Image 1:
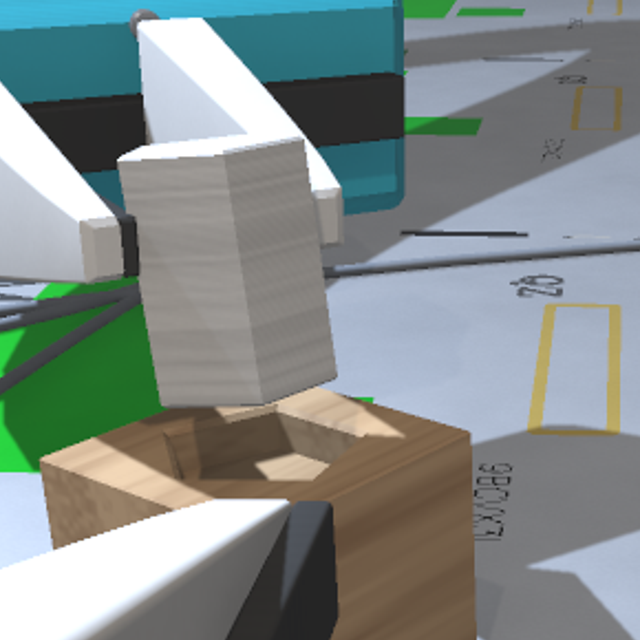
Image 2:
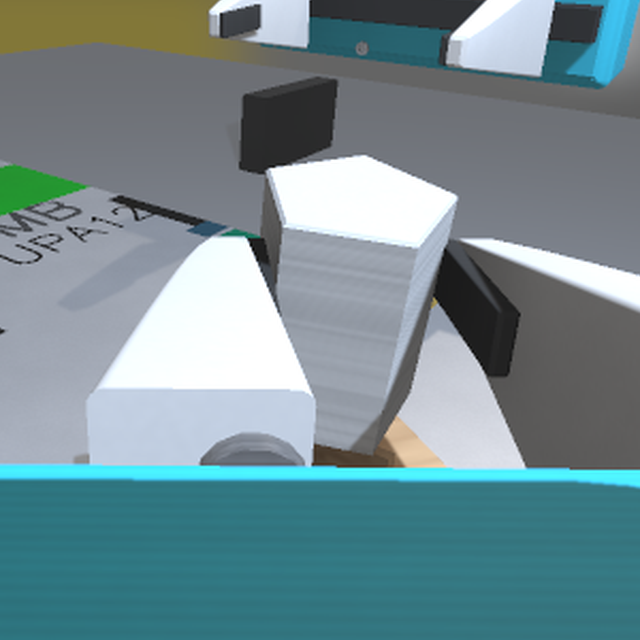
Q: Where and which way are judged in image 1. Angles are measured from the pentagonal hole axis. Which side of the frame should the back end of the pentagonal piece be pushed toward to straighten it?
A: Right
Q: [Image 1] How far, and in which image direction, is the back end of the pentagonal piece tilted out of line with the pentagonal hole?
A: 4° to the left
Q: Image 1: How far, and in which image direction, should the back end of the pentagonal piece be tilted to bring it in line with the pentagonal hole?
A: 4° to the right
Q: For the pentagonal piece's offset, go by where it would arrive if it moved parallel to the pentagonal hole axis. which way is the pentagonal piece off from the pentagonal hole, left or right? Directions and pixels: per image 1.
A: left
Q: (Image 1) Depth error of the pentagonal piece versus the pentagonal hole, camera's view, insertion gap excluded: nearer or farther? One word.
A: nearer
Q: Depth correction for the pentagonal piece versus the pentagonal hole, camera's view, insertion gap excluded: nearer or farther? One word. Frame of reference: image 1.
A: farther
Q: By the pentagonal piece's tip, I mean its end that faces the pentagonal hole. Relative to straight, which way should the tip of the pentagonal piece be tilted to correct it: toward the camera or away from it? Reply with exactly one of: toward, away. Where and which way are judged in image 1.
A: away
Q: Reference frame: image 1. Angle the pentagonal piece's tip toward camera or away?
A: away
